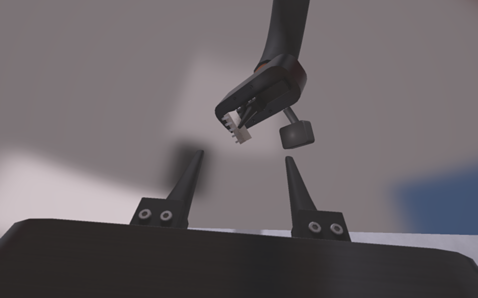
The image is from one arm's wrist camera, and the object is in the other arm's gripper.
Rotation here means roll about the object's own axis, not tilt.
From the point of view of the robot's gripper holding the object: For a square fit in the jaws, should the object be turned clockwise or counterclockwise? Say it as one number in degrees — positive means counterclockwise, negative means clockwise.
5
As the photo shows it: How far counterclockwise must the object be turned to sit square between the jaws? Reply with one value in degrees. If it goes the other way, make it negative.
-5
